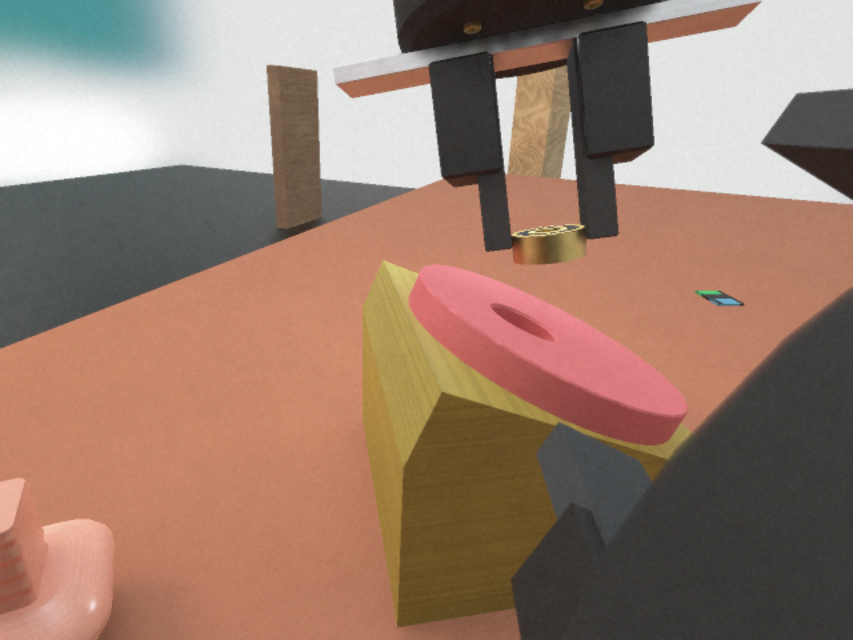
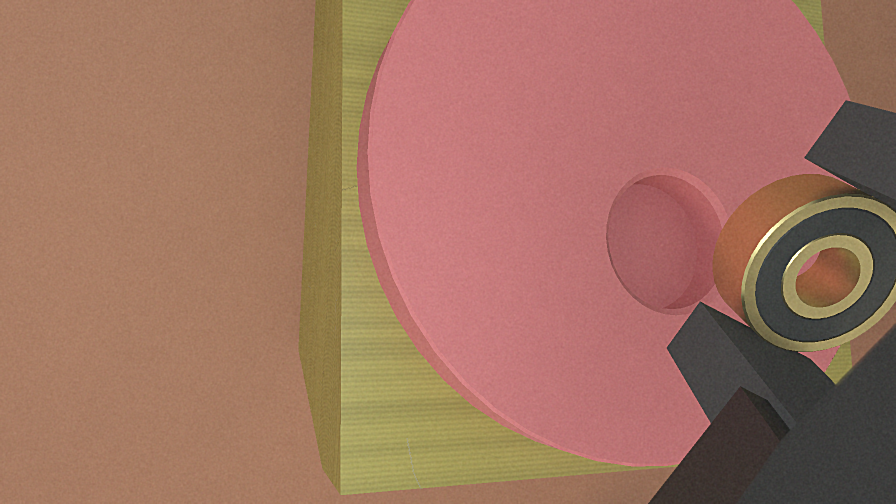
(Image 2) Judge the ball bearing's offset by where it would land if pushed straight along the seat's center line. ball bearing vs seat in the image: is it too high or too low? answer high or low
low
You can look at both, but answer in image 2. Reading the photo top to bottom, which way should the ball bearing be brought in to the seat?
Toward the top
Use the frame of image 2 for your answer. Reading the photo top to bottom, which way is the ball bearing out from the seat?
Toward the bottom
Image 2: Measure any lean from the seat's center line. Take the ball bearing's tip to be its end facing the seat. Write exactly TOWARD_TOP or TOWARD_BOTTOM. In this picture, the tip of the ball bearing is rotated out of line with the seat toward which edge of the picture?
TOWARD_TOP
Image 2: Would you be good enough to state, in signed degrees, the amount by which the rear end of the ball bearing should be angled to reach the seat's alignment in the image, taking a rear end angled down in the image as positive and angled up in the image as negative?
-27.8°
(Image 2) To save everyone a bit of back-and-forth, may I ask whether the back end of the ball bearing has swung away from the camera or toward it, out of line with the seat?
Toward
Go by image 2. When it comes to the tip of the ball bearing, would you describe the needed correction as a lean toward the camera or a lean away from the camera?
Toward
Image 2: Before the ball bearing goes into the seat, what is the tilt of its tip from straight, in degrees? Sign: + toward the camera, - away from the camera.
-17.7°
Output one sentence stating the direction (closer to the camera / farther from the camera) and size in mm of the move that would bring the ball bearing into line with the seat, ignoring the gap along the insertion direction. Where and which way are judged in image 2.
Move it 1.9 mm closer to the camera.
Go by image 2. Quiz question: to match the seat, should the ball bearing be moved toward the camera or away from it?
Toward it
